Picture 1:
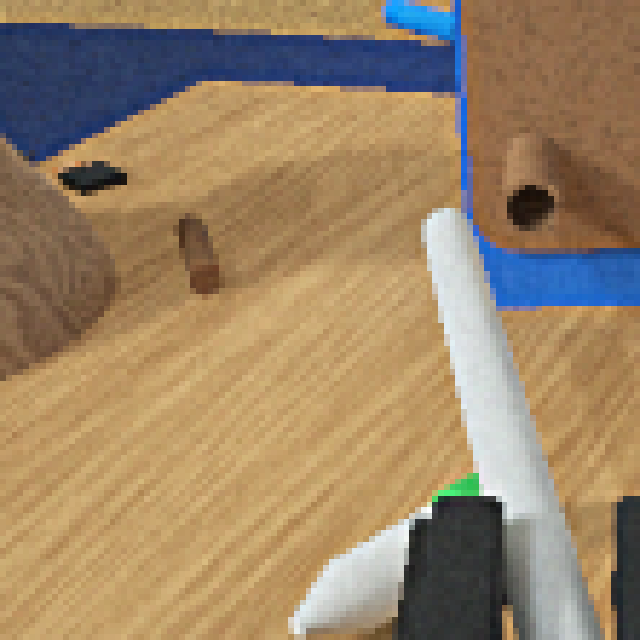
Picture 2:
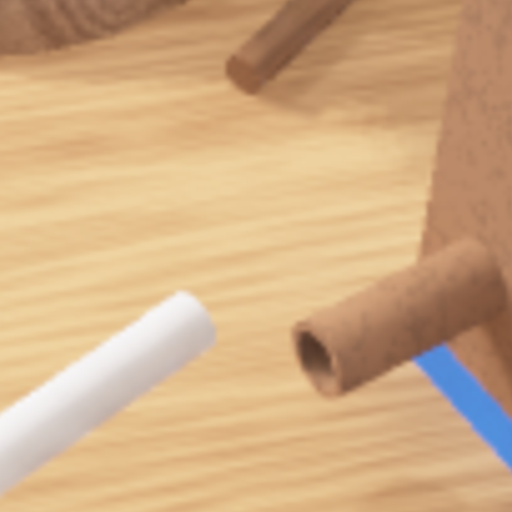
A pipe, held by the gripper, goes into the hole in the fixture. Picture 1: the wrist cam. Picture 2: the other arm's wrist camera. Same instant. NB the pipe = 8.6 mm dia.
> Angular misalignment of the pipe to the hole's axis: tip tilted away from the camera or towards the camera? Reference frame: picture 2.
away
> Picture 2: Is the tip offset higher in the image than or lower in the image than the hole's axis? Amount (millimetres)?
12.1 mm higher
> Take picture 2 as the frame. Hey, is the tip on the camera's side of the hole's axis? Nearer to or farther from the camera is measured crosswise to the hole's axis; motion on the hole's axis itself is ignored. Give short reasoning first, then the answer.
Picture 2: tip at (194, 320), hole at (316, 360)
Picture 1: tip at (447, 231), hole at (531, 208)
Let g be the gap along the axis, d the offset away from picture 2's camera, and s the offset downward in picture 2
s ≈ -12.1 mm
In picture 2 it looks 12.3 mm out along the axis: 0.91 g + 0.41 d + 0.01 s = 12.3
In picture 1 it looks 4.8 mm out along the axis: 0.34 g + 0.83 d + 0.45 s = 4.8
Solving: g = 9.9 mm, d = 8.3 mm
Answer: no
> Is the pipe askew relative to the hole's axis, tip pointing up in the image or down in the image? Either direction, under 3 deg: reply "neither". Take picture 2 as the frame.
up
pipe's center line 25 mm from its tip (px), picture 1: (461, 285)
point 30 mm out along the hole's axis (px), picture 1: (528, 272)
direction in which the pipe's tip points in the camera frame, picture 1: [-0.16, -0.38, 0.91]
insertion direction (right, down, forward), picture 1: [0.00, -0.40, 0.92]
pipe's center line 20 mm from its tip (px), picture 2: (84, 397)
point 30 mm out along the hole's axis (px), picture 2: (128, 456)
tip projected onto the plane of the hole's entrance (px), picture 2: (254, 291)
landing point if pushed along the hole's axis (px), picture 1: (451, 212)
